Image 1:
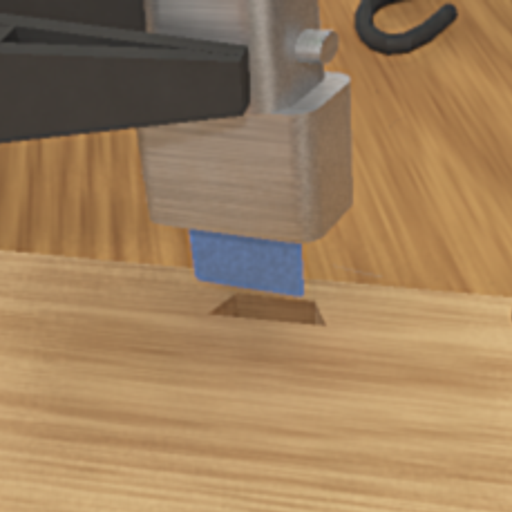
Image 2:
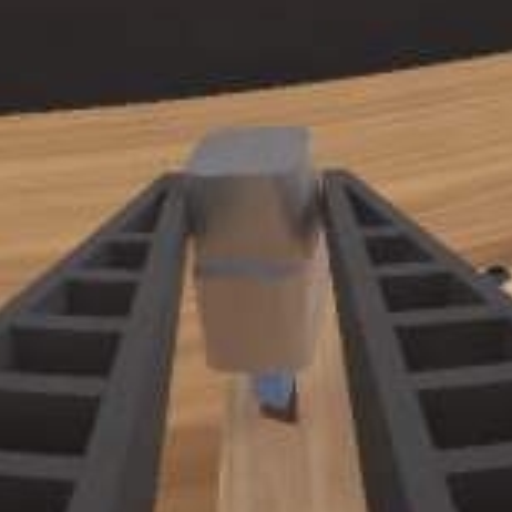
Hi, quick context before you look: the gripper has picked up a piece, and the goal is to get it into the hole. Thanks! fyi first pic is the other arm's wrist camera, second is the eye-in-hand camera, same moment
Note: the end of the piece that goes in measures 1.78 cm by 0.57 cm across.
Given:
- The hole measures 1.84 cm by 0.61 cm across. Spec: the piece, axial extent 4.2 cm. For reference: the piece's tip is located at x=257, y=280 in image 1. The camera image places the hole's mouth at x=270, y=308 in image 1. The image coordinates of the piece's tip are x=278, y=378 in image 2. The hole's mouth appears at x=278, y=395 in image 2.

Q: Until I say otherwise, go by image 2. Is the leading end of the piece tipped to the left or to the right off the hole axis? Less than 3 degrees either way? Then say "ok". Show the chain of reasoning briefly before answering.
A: Leading end at x=278, y=378
30 mm back along its center line: x=258, y=223
If it were straight, that would be at x=277, y=217
The difference has a component of 19.1 px to the left
At about 6.61 px/mm, that's 19.1 / 6.61 = 2.9 mm
Its upper end leans asin(2.9 / 30) = 6° that way, so its leading end points to the right
Answer: right
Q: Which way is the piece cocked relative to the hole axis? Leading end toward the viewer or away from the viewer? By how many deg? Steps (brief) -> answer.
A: If it were straight, the piece would be seen about 57° from end-on
It's seen about 54° from end-on
Its upper end leans 57 - 54 = 3° toward the viewer, so its leading end points away from the viewer
Answer: away, 3 degrees
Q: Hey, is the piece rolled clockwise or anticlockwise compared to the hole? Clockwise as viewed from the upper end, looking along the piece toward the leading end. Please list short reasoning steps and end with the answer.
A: Across its leading end, its midline runs from x=262, y=378 to x=295, y=379
Matched to the hole, that would run from x=261, y=380 to x=295, y=377
So it's rolled about 12° clockwise
Answer: clockwise
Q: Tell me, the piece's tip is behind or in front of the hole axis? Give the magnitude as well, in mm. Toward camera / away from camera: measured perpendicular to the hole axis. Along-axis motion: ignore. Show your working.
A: Image 2: leading end at x=278, y=378, hole at x=278, y=395
Image 1: leading end at x=257, y=280, hole at x=270, y=308
Let g be the gap along the axis, d the offset away from image 2's camera, and s the offset to the right in image 2
s ≈ 0.0 mm
In image 2 it looks 2.9 mm out along the axis: 0.83 g + 0.56 d = 2.9
In image 1 it looks -1.7 mm across the axis (right is positive): 0.96 d - 0.28 s = -1.7
Solving: g = 4.7 mm, d = -1.8 mm
Answer: in front, 1.8 mm
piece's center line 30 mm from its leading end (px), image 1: x=238, y=68
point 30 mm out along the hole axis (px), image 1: x=260, y=115
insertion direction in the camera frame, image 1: [0.04, 0.69, 0.73]
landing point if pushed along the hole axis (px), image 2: x=278, y=401
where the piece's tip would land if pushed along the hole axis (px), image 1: x=259, y=307
